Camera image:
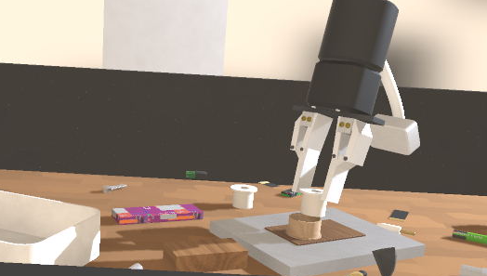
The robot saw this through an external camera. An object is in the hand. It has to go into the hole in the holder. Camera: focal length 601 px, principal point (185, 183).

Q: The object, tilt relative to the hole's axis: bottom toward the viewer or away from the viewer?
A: Toward

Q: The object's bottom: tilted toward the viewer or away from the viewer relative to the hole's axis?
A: Toward

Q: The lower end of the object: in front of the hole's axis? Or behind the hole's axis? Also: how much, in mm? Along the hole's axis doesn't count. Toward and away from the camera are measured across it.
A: Hard to tell from this view: probably between 4.0 mm behind and 21.0 mm behind. I'd look again from closer, or from another side.
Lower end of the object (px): (312, 213)
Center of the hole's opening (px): (305, 217)
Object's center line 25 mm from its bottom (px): (315, 192)
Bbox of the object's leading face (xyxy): [300, 210, 324, 216]
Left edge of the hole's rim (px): (292, 216)
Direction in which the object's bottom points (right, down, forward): [-0.11, 0.98, 0.18]
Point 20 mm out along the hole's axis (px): (307, 200)
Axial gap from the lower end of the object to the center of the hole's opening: 2.8 mm
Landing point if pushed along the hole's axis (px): (312, 216)
